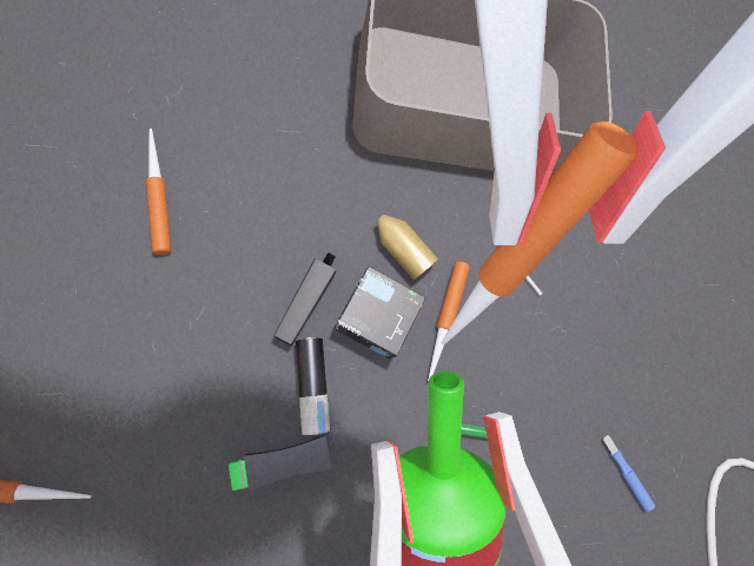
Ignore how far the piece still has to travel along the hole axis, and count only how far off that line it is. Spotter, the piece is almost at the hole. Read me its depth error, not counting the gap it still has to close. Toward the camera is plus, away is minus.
-11.8 mm

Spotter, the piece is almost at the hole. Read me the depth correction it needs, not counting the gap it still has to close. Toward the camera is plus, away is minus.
+11.8 mm

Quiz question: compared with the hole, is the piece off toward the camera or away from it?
Away from it

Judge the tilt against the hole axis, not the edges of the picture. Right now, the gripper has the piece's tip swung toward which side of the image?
Left

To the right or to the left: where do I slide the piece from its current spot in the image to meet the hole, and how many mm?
To the right, 1.9 mm

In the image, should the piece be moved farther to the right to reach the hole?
Yes

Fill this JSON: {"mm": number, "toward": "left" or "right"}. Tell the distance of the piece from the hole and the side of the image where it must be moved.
{"mm": 1.9, "toward": "right"}

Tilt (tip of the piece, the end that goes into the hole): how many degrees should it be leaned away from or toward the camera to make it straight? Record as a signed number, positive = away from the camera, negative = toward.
-26°

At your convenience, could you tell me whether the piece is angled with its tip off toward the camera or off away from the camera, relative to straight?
Away

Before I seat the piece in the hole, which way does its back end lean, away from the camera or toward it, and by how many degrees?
Toward the camera, by 26 degrees.
